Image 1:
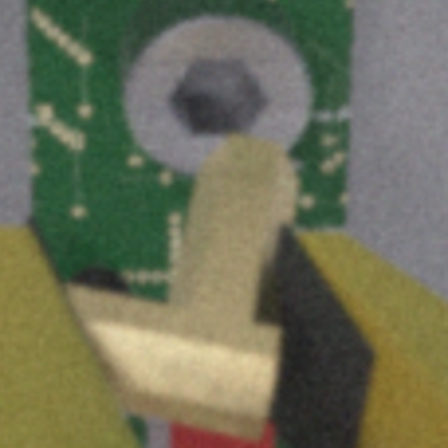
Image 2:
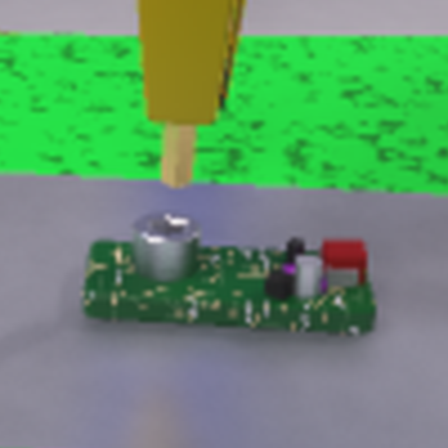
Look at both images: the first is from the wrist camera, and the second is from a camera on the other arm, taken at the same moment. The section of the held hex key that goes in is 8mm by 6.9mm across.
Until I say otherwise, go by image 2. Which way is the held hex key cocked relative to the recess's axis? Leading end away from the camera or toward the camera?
away

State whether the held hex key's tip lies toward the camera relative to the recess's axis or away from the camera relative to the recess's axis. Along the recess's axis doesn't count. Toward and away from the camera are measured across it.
away

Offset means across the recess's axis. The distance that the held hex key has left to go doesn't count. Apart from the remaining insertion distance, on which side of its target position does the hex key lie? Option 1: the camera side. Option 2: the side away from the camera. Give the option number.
2
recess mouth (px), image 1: (217, 101)
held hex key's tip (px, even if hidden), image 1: (249, 170)
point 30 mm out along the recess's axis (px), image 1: (257, 270)
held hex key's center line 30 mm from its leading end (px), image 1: (213, 362)
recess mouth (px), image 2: (167, 225)
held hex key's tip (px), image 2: (176, 180)
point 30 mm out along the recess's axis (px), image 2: (176, 103)
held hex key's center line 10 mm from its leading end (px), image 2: (179, 143)
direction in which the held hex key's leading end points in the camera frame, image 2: [0.00, 0.74, 0.67]
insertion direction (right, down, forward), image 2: [-0.01, 0.85, 0.52]
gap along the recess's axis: 1.1 cm
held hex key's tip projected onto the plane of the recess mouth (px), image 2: (173, 223)
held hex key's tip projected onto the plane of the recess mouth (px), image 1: (235, 114)

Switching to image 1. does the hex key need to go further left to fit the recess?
yes
